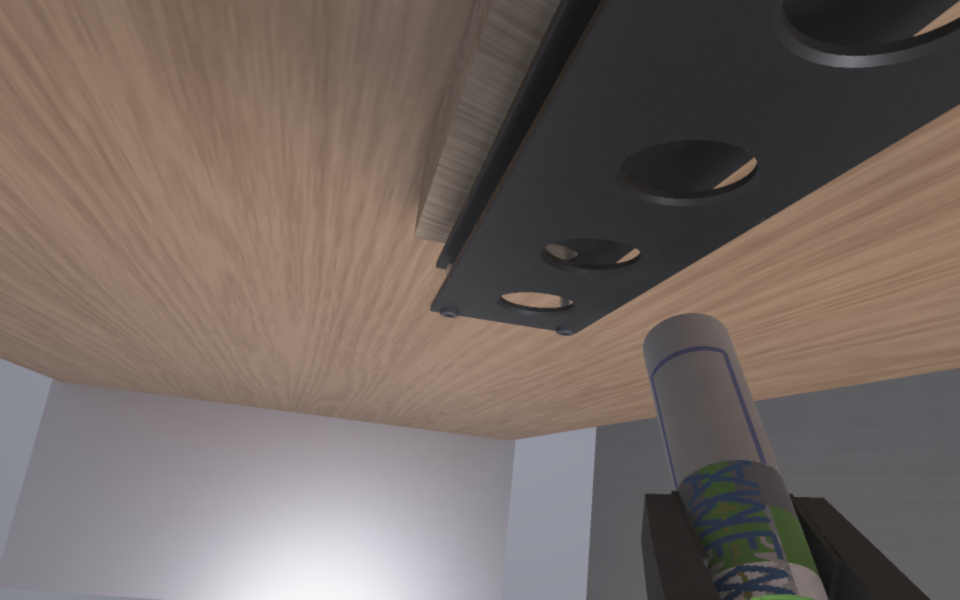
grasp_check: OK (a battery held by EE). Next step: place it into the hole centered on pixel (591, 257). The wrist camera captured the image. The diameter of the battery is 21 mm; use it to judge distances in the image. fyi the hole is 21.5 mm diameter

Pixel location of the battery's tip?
(685, 344)
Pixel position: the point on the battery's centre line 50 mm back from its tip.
(737, 522)
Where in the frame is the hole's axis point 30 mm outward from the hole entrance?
(582, 389)
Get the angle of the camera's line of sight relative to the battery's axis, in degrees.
45 degrees
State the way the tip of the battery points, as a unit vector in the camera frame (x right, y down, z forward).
[0.03, -0.63, 0.77]
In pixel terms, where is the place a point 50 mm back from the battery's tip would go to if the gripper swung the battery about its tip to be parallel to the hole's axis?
(680, 557)
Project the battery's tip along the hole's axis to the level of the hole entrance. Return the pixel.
(686, 296)
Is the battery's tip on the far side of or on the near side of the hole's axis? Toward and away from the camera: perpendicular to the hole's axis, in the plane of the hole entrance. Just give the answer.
Far side
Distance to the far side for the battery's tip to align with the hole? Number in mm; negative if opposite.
-26
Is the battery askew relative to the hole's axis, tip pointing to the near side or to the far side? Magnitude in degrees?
Far side, 33 degrees
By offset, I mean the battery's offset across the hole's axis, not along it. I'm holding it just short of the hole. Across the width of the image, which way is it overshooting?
To the right.
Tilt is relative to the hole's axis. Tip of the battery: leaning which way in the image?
Left
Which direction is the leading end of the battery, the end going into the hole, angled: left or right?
left
